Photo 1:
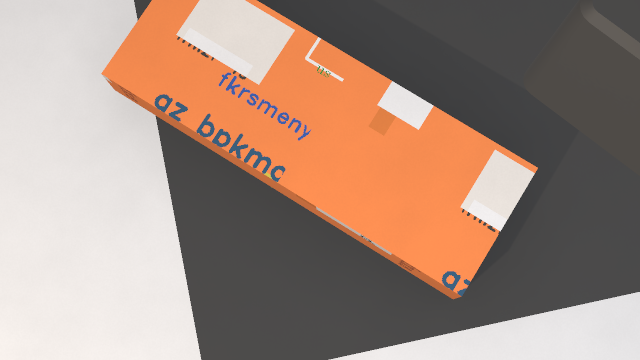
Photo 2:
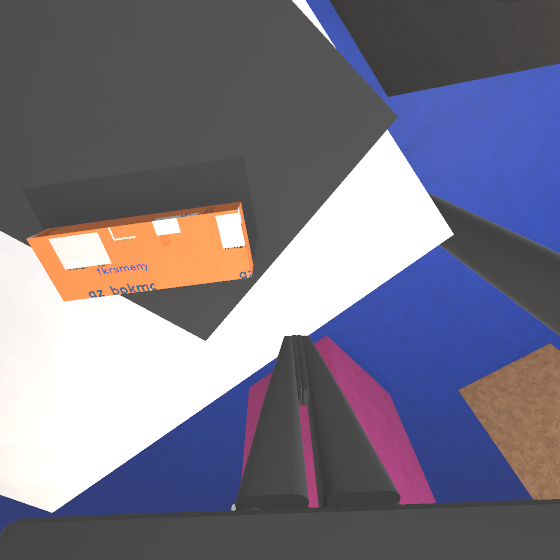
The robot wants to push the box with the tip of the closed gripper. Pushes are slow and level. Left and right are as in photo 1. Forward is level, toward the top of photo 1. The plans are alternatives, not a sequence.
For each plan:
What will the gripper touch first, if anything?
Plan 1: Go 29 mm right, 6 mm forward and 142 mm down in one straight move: Nothing
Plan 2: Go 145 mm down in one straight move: Nothing
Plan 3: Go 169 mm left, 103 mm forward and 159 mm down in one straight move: The box
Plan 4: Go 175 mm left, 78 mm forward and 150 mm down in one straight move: The box
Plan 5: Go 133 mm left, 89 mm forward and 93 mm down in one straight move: Nothing
